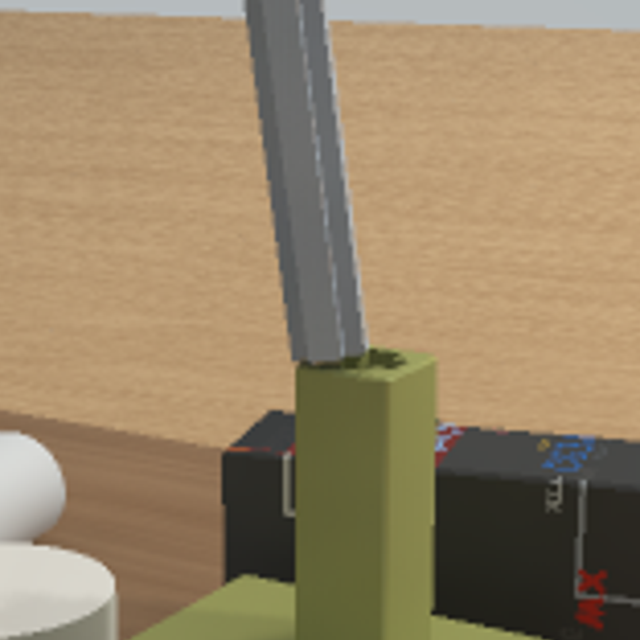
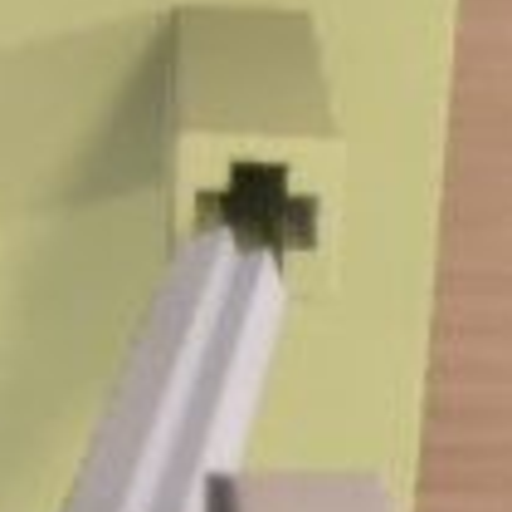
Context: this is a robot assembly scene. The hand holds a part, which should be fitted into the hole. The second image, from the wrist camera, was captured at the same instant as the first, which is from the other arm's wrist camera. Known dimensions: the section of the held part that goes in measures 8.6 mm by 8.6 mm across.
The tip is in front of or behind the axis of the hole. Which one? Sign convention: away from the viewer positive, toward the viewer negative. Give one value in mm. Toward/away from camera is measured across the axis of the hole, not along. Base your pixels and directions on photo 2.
4.3
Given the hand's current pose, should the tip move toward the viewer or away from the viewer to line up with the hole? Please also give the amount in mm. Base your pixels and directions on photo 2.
toward, 4.3 mm
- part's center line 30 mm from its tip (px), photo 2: (163, 455)
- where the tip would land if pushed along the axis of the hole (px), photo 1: (330, 366)
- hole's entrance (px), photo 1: (367, 359)
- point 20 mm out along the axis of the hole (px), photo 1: (369, 189)
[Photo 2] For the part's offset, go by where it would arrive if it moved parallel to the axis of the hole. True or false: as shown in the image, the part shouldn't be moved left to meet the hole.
True
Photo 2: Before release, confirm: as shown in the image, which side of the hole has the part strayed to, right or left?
Left
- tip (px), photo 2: (223, 284)
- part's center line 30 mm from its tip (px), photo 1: (297, 93)
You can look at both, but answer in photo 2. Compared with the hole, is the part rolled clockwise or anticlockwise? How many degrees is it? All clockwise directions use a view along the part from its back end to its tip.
anticlockwise, 23°
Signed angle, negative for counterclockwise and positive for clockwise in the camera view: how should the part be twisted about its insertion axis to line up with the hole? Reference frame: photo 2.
23°
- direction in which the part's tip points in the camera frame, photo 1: [0.14, 0.95, 0.28]
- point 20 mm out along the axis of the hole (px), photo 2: (267, 324)
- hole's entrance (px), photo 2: (255, 220)
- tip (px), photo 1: (330, 356)
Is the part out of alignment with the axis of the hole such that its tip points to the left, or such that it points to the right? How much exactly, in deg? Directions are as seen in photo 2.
right, 9°
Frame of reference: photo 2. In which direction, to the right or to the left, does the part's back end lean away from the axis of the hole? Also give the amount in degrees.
left, 9°
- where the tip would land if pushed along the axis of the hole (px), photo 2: (222, 279)
